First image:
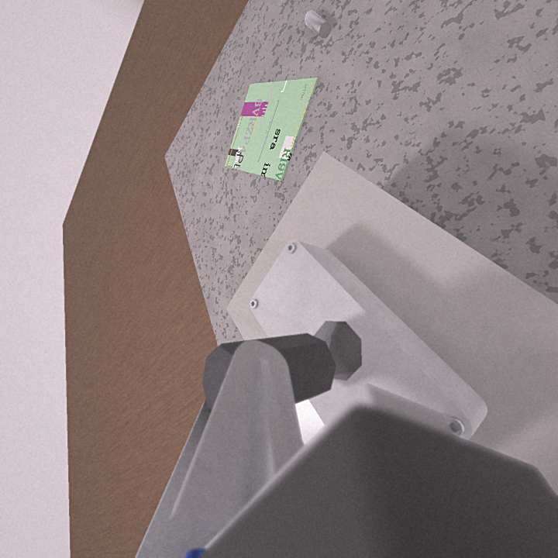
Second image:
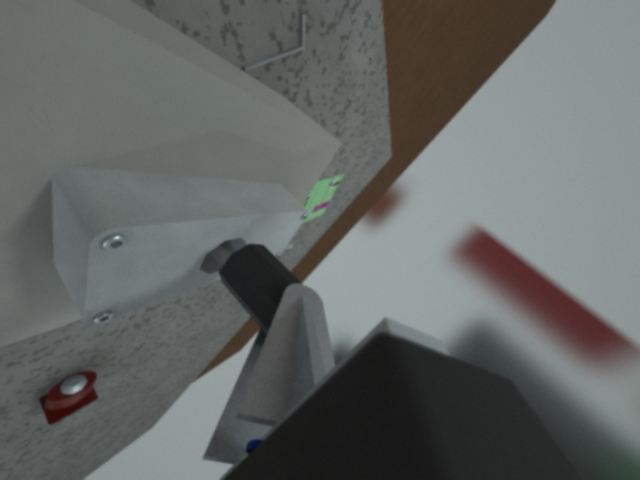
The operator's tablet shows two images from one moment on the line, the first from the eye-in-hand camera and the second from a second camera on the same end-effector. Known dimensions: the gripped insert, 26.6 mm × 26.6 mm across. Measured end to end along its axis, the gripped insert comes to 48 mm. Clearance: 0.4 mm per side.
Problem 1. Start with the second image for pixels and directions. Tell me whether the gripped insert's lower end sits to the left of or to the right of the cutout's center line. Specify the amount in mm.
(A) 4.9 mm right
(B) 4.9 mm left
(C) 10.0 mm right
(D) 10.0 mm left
A
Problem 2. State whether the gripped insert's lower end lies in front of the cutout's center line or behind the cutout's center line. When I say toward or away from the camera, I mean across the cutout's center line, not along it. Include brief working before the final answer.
The second image: tip at (242, 261), cutout at (225, 256)
The first image: tip at (311, 364), cutout at (335, 349)
Let g be the gap along the axis, d the offset away from the second image's camera, and s the offset to the right in the second image
s ≈ 4.9 mm
In the second image it looks 7.7 mm out along the axis: 0.88 g + 0.47 d - 0.01 s = 7.7
In the first image it looks 5.1 mm across the axis (down is positive): -0.97 d - 0.24 s = 5.1
Solving: g = 12.3 mm, d = -6.5 mm
Answer: in front
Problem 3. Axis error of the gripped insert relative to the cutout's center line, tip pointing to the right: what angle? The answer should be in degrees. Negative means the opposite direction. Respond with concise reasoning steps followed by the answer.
Tip at (242, 261)
30 mm back along its center line: (278, 301)
If it were straight, that would be at (276, 303)
The difference has a component of 2.6 px to the right
At about 2.09 px/mm, that's 2.6 / 2.09 = 1.2 mm
Its tail end leans asin(1.2 / 30) = 2° that way, so its tip points to the left
Answer: -2
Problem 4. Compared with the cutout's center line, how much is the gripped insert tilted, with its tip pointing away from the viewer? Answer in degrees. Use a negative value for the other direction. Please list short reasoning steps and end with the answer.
If it were straight, the gripped insert would be seen about 66° from end-on
It's seen about 63° from end-on
Its tail end leans 66 - 63 = 3° toward the viewer, so its tip points away from the viewer
Answer: +3
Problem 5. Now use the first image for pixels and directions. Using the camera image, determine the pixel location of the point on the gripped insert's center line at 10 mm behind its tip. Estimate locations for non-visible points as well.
(296, 368)
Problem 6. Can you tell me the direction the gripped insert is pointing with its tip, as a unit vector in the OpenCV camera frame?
[0.71, 0.04, 0.70]
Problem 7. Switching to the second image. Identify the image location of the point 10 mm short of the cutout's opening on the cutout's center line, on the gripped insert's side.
(235, 268)
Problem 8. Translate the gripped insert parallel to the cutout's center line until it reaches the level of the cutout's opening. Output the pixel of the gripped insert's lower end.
(229, 246)
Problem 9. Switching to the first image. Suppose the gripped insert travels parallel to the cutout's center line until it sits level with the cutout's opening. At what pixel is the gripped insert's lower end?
(326, 361)
